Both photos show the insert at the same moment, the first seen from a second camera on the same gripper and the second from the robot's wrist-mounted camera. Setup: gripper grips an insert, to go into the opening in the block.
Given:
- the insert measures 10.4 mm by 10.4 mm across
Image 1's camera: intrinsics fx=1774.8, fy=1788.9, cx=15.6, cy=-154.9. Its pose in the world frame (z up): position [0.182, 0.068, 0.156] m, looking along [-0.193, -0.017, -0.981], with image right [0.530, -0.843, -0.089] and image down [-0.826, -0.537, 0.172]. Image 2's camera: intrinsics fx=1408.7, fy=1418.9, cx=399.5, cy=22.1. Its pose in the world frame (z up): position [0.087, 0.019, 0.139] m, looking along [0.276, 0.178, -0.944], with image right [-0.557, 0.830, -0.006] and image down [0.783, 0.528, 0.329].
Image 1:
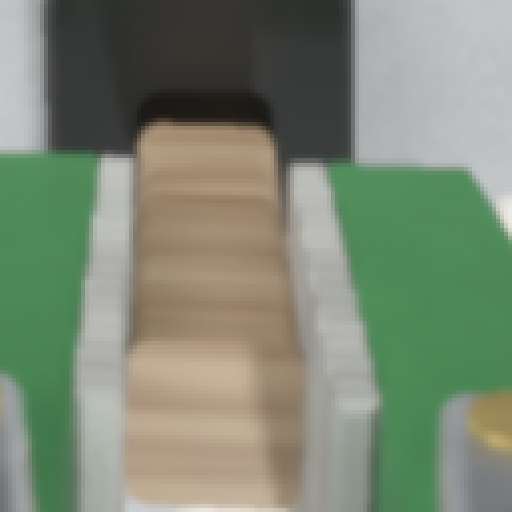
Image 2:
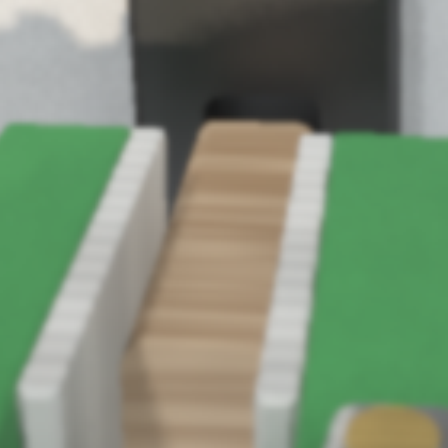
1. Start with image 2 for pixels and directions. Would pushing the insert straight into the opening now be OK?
Yes. It's lined up and straight, so guide it straight in.
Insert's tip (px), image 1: [205, 189]
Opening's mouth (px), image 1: [205, 158]
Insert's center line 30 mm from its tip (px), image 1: [212, 367]
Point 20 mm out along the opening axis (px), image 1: [209, 255]
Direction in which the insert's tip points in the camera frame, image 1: [0.09, -0.18, 0.98]
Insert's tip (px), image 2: [257, 175]
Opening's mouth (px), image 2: [262, 150]
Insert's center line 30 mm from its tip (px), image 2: [214, 355]
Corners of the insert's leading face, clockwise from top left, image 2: [199, 121], [314, 125], [313, 229], [201, 225]
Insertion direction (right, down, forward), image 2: [0.01, -0.33, 0.94]
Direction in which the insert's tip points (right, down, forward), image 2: [0.01, -0.32, 0.95]
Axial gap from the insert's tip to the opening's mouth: 6.3 mm
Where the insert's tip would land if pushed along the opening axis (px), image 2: [263, 147]
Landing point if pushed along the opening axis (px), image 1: [204, 161]
